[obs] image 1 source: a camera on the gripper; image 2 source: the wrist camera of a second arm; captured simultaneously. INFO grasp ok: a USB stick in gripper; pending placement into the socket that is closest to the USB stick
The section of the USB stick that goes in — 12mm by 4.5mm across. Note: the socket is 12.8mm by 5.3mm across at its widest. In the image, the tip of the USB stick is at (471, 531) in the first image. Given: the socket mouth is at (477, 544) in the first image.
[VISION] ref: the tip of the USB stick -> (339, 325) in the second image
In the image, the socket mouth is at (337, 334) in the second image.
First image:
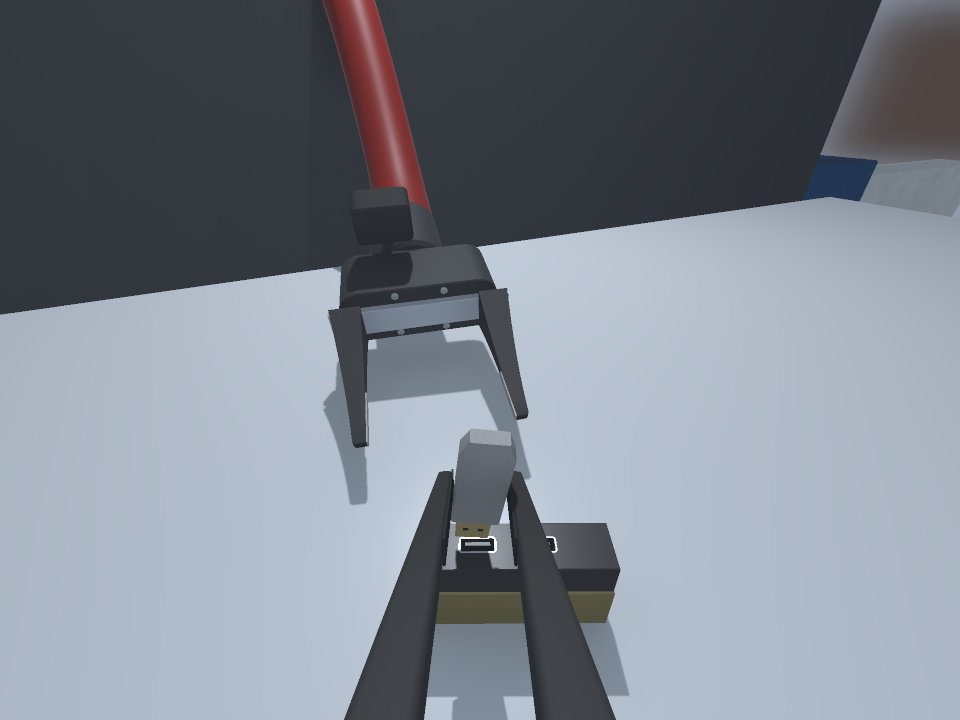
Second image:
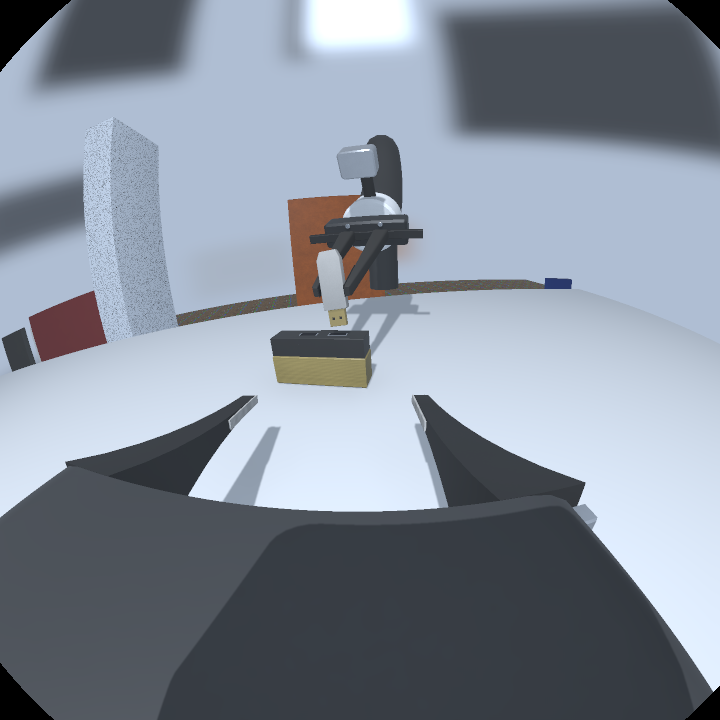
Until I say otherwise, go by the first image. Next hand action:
Swing the USB stick's upper end 6 degrees left and 7 degrees away from the camera, pivoting on its leading end. Move the USB stick 2.2 mm right and 0.8 mm towards the camera. Then slide it straight in.
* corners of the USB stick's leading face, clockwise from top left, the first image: (455, 524), (487, 526), (487, 538), (454, 536)
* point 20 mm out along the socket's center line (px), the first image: (477, 510)
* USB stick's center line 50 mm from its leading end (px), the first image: (489, 444)
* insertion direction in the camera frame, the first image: [0.00, 0.85, 0.53]
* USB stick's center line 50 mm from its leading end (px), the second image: (328, 255)
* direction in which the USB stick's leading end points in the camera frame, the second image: [0.14, 0.95, 0.29]
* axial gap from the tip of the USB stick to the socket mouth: 6.9 mm
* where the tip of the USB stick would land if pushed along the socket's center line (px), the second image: (340, 334)
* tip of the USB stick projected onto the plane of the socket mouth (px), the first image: (471, 542)

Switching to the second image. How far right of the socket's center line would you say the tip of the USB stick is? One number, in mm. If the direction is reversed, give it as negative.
+1.9
